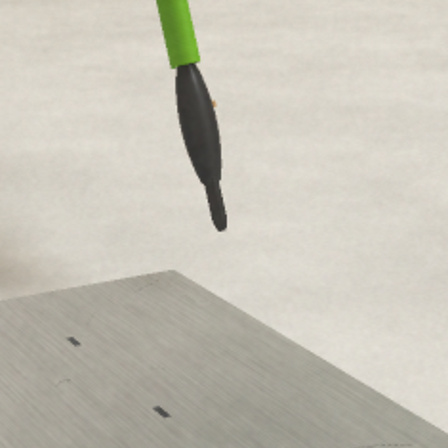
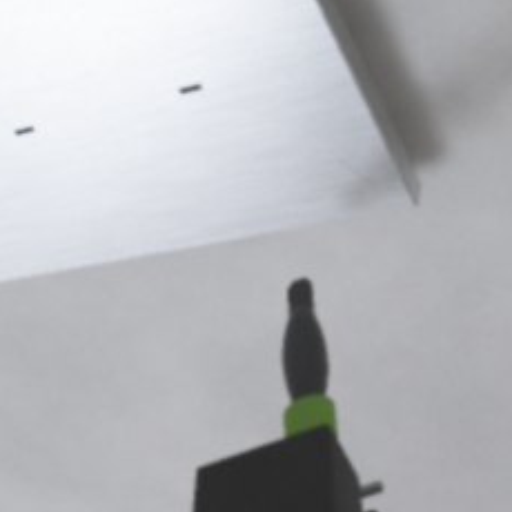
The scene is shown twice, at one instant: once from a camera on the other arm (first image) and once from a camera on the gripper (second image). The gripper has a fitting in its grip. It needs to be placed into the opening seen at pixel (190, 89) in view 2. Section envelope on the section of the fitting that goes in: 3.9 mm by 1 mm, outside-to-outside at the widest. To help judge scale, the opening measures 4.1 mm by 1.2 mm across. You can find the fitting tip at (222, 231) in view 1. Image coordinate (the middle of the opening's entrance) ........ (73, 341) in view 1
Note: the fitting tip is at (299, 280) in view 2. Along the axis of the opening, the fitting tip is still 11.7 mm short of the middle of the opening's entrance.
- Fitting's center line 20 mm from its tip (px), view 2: (305, 366)

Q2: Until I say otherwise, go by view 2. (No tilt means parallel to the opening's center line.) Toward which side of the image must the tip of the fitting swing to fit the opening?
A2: Right
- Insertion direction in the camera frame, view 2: [0.24, -0.57, 0.78]
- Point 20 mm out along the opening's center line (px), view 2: (150, 173)
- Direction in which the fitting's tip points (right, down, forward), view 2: [0.00, -0.43, 0.90]
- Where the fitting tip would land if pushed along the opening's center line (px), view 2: (313, 228)
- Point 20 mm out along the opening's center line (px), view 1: (67, 220)
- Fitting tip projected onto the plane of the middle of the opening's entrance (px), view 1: (223, 296)
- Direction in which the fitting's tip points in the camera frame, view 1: [0.22, 0.97, 0.06]

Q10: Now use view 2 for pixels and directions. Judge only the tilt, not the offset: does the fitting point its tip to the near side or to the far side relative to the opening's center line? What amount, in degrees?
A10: Far side, 14.2°

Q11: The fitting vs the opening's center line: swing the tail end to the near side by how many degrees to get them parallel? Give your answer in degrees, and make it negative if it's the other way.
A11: -14.2

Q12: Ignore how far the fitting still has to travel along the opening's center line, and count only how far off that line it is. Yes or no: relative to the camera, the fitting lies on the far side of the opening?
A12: Yes

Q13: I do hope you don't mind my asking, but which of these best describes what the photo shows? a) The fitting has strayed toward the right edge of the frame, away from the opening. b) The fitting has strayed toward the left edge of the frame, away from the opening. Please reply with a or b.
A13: a

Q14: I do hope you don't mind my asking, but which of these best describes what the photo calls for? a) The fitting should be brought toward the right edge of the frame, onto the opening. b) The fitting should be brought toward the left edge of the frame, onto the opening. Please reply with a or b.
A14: b
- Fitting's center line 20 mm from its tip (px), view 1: (196, 115)

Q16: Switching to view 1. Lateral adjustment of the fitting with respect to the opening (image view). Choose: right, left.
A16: Left

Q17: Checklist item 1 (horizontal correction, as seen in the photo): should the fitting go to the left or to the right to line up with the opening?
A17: Left
